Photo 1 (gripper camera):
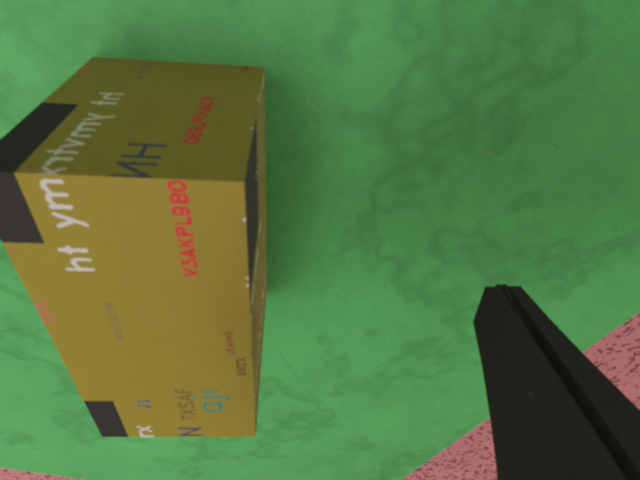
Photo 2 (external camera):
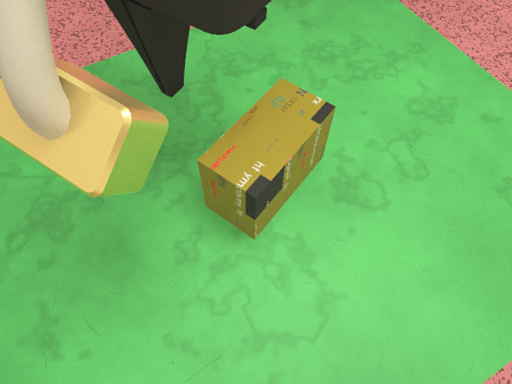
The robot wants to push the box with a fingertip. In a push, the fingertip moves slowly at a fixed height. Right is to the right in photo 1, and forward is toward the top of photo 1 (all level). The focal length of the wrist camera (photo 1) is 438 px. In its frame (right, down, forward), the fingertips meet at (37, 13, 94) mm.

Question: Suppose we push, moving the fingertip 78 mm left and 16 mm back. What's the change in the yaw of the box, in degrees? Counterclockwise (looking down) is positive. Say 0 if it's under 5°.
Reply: -39

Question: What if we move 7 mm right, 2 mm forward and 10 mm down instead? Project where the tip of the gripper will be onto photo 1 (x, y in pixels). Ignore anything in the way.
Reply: (510, 260)

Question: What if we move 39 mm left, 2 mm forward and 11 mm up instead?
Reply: (311, 343)
